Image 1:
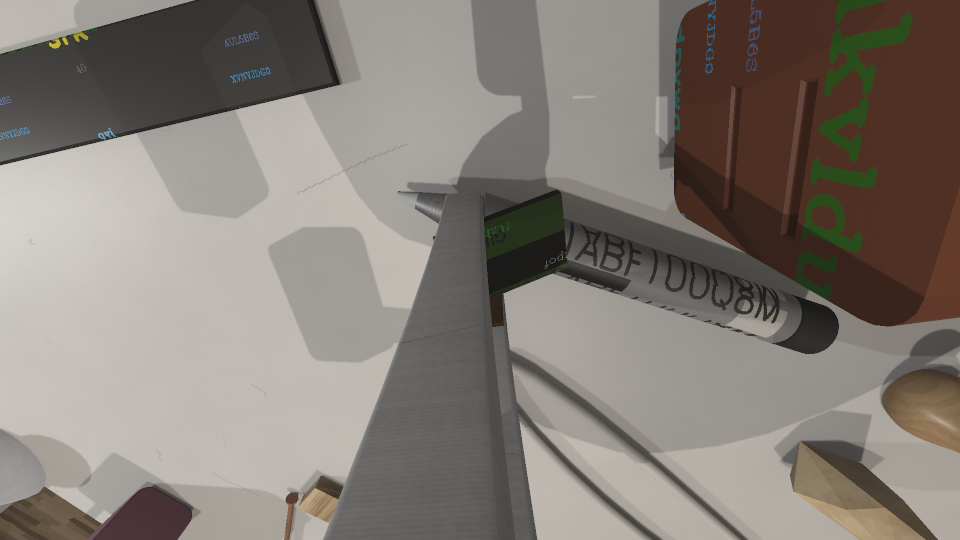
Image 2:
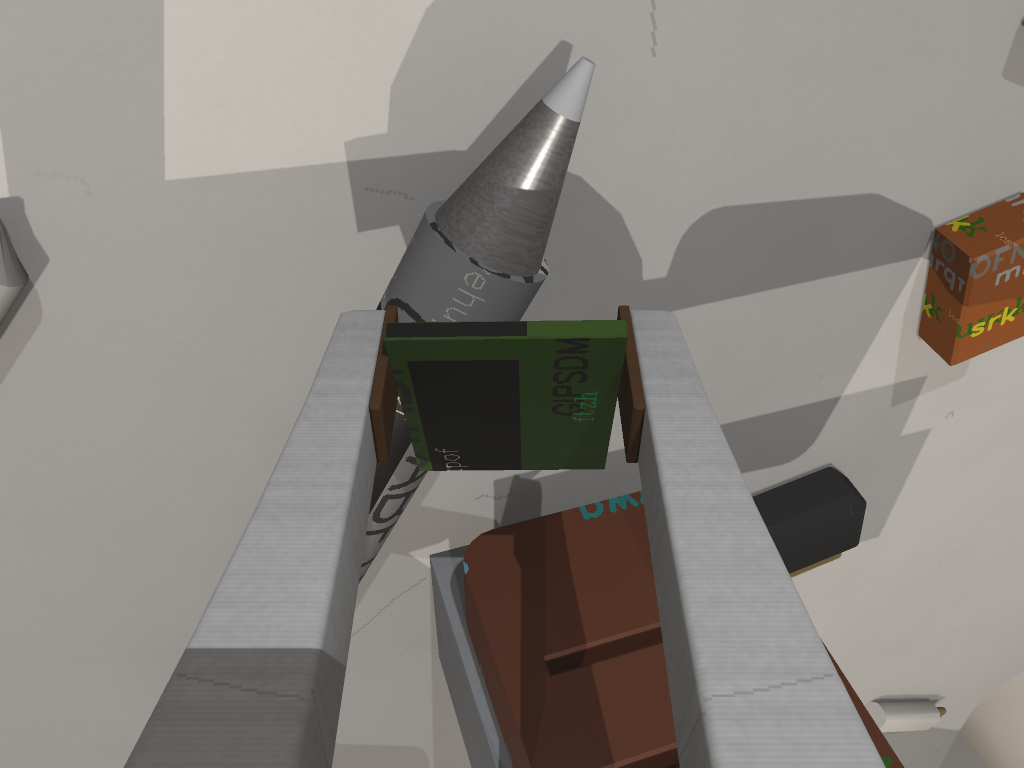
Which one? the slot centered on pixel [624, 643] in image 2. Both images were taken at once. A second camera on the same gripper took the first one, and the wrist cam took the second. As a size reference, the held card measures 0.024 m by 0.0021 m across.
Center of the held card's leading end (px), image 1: (563, 230)
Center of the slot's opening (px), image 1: (731, 152)
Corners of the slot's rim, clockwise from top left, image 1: (732, 88), (740, 87), (731, 211), (724, 208)
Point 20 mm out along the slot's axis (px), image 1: (632, 170)
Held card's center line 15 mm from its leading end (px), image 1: (510, 251)
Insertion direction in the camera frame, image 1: [0.98, -0.16, -0.11]
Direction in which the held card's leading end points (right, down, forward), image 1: [0.92, -0.37, 0.10]
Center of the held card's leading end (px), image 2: (511, 463)
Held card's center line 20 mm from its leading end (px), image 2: (508, 388)
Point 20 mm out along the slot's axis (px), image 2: (638, 566)
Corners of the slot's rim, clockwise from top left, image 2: (545, 658), (692, 615), (700, 628), (551, 673)
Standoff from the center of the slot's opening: 34 mm
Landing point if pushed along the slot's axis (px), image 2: (509, 607)
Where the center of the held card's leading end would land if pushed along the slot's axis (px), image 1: (701, 207)
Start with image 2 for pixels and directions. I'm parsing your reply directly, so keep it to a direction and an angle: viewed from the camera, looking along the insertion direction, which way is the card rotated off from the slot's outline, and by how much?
clockwise 18°
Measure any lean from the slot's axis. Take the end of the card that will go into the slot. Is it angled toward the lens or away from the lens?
Away from the lens
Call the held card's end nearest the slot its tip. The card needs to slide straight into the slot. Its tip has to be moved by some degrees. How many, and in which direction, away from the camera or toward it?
17 degrees, toward the camera.
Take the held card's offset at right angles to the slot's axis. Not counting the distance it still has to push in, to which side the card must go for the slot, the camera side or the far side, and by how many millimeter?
To the camera side, 4 mm.
